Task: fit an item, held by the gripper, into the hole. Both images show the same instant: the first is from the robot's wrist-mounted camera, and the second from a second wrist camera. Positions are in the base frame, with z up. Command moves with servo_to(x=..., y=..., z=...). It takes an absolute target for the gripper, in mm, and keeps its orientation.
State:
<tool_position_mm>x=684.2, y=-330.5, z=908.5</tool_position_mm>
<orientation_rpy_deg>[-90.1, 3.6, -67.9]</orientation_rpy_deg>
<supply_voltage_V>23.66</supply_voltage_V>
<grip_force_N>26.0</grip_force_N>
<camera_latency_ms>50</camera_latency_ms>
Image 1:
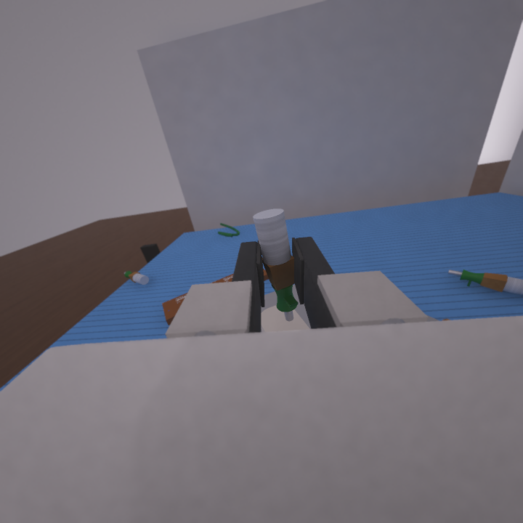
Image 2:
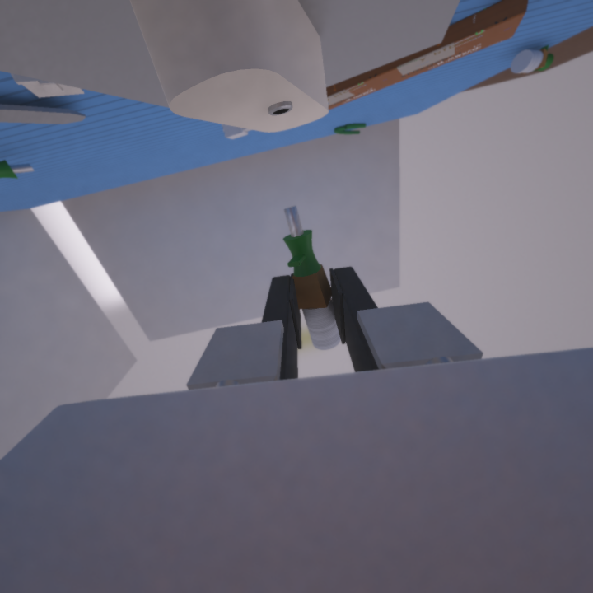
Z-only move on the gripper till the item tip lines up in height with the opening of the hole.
servo_to(x=684.2, y=-330.5, z=878.9)
